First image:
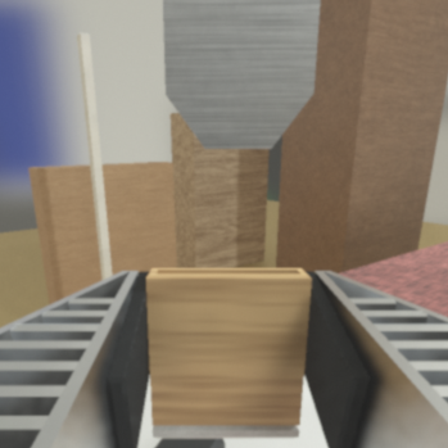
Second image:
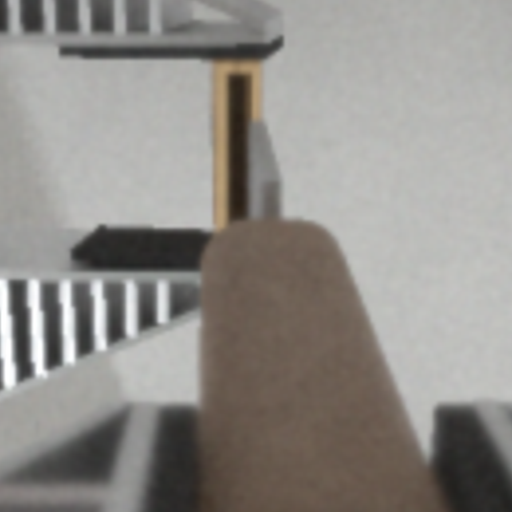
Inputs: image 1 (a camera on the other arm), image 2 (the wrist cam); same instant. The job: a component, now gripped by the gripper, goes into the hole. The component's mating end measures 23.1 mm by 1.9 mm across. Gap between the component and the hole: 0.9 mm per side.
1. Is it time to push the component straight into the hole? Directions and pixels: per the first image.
No. Shift the component 1.3 mm left and 1.3 mm to the near side. Then push it straight in.
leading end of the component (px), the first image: (238, 148)
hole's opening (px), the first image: (227, 271)
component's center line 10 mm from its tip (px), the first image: (239, 80)
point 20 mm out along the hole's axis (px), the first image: (230, 150)
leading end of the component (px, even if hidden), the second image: (254, 202)
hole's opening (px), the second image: (239, 163)
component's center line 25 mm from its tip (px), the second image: (262, 248)
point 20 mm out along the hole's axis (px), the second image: (245, 191)
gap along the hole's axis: 20.3 mm
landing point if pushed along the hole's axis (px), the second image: (247, 172)
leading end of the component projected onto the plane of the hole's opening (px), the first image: (235, 270)
